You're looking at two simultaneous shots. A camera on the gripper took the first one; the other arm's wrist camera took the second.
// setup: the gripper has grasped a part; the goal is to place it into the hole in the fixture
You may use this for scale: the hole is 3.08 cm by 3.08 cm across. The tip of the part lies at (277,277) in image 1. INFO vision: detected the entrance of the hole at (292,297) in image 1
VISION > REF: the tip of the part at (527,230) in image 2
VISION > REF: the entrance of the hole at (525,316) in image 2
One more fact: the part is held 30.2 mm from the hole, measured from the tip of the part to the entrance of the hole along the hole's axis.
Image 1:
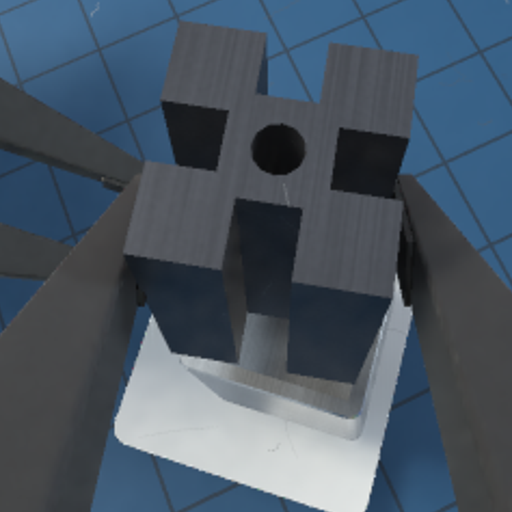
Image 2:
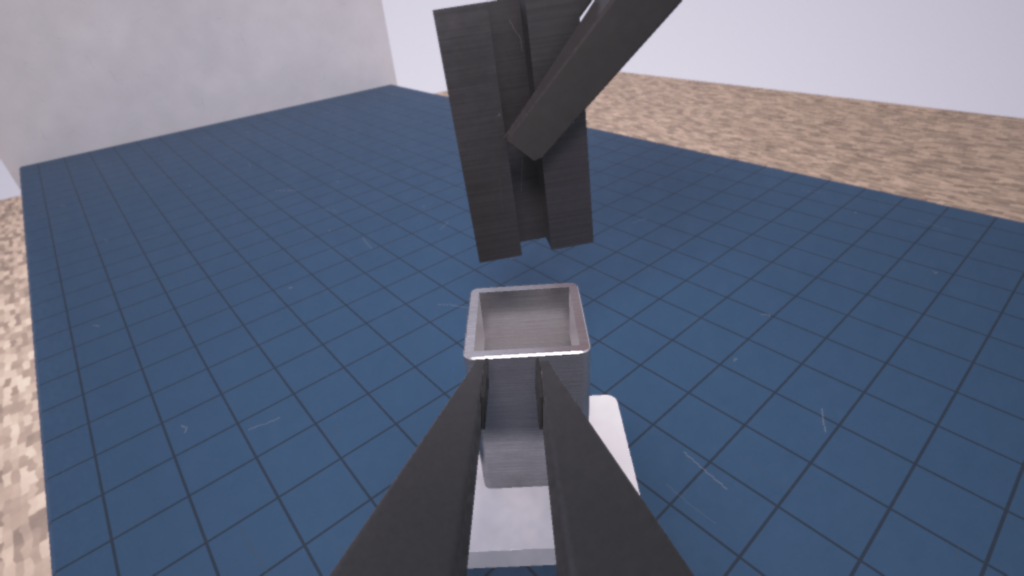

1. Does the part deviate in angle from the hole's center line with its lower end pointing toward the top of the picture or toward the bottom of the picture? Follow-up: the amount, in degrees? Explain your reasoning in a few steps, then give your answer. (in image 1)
Lower end at (277,277)
50 mm back along its center line: (278,171)
If it were straight, that would be at (246,188)
The difference has a component of 16.8 px toward the top of the picture
At about 7.85 px/mm, that's 16.8 / 7.85 = 2.1 mm
Its upper end leans asin(2.1 / 50) = 2° that way, so its lower end points toward the bottom of the picture
Answer: down, 2 deg
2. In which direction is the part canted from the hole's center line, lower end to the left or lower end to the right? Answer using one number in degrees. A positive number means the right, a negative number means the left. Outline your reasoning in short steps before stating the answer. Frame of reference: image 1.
Lower end at (277,277)
50 mm back along its center line: (278,171)
If it were straight, that would be at (246,188)
The difference has a component of 31.4 px to the right
At about 8.12 px/mm, that's 31.4 / 8.12 = 3.9 mm
Its upper end leans asin(3.9 / 50) = 4° that way, so its lower end points to the left
Answer: -4
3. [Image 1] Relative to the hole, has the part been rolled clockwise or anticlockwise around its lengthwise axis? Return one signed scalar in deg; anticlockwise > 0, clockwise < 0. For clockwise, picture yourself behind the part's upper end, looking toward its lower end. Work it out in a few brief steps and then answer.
Across its lower end, its midline runs from (189,262) to (365,291)
Matched to the hole, that would run from (192,251) to (363,303)
So it's rolled about 7° anticlockwise
Answer: 7
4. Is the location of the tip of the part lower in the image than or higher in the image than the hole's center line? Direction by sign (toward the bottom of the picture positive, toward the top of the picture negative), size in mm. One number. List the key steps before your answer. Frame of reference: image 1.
Lower end at (277,277), hole at (292,297)
Gap along the axis ≈ 30.2 mm
Pushed straight in, it lands at (288,310)
Its miss has a component of 12.5 px toward the bottom of the picture
Scale that way ≈ 5.19 px/mm
Offset = 12.5 / 5.19 = 2.4 mm
Answer: 2.4
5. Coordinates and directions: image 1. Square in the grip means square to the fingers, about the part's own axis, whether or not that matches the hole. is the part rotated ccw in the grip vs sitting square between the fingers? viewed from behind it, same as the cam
no
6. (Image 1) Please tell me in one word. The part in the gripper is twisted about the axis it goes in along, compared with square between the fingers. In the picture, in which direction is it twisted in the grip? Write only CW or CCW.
CW
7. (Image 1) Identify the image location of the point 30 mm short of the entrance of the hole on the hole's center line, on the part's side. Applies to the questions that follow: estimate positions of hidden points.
(281,262)
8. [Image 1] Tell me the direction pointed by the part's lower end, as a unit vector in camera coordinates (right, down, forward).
[0.00, 0.48, 0.88]
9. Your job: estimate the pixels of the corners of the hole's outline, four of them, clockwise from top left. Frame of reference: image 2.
(479,292), (569,287), (579,345), (473,351)
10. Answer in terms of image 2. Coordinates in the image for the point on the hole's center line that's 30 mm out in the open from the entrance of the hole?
(519,231)
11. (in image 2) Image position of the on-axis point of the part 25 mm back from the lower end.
(516,142)
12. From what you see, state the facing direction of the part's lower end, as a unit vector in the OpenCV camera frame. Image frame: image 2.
[0.13, 0.86, 0.49]
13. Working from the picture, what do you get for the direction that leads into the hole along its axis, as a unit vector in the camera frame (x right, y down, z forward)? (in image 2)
[0.07, 0.83, 0.55]
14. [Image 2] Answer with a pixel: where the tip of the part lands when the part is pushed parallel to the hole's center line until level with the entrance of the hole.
(533,316)
